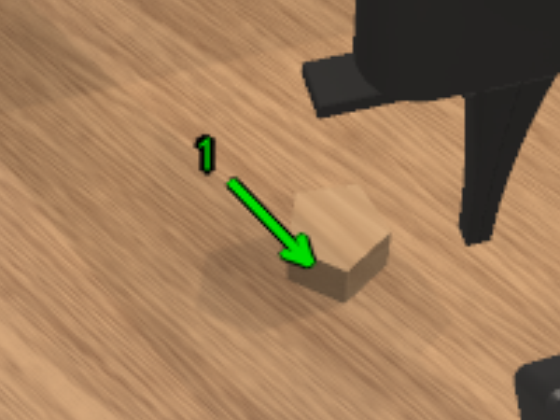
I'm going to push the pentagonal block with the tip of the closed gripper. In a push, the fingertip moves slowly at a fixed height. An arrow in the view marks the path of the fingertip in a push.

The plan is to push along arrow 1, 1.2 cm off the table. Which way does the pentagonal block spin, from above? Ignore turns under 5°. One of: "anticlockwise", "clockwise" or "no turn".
anticlockwise
